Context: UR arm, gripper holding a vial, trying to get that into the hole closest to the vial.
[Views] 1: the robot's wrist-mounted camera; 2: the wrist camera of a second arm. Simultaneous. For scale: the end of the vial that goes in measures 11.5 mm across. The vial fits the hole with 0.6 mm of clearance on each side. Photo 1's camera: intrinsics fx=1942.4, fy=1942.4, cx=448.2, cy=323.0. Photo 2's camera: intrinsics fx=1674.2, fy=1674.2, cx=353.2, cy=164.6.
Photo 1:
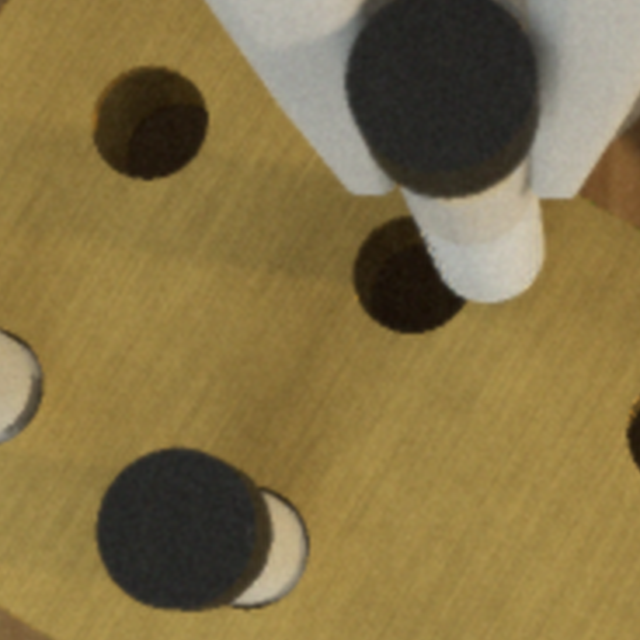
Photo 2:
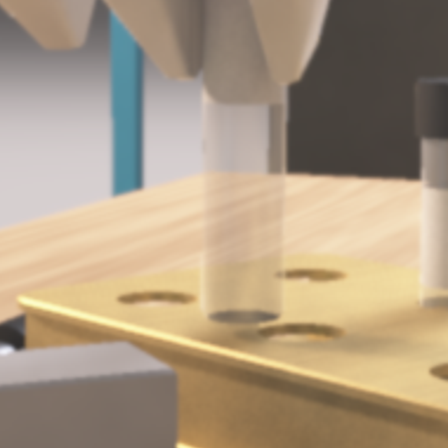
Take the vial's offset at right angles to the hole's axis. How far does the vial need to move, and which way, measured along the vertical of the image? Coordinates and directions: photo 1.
2.1 mm toward the bottom
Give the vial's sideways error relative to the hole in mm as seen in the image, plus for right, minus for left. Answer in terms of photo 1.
+8.0 mm
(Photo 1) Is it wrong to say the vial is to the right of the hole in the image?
No
